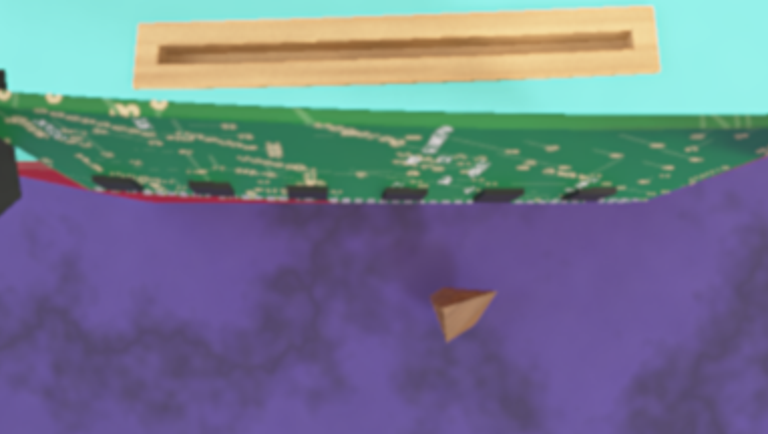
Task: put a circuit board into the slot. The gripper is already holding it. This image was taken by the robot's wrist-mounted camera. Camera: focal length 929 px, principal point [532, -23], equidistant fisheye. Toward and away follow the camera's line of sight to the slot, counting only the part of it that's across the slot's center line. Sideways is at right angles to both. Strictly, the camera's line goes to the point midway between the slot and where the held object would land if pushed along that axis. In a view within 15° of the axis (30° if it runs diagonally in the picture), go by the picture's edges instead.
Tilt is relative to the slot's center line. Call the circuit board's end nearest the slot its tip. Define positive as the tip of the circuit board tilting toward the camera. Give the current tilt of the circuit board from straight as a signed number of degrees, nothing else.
-7
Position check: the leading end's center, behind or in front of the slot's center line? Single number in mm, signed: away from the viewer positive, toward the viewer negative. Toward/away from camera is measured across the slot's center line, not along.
-30.2
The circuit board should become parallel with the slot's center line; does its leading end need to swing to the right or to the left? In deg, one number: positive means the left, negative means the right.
-8
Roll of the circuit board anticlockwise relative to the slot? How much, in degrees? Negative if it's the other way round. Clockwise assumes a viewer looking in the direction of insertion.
-1
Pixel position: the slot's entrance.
[389, 48]
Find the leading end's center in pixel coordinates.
[371, 197]
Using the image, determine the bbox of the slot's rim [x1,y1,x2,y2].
[157, 29, 632, 64]
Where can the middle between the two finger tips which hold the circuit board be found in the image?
[402, 142]
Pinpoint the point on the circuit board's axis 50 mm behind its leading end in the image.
[398, 145]
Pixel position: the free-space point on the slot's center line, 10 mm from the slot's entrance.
[383, 30]
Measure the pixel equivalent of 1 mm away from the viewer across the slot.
4.8
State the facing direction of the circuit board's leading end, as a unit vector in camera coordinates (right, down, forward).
[-0.23, 0.34, 0.91]
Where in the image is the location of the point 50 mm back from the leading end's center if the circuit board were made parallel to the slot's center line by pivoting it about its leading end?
[315, 116]
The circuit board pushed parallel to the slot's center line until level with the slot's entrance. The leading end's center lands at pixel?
[385, 217]
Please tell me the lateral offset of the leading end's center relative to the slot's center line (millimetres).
33.0 mm
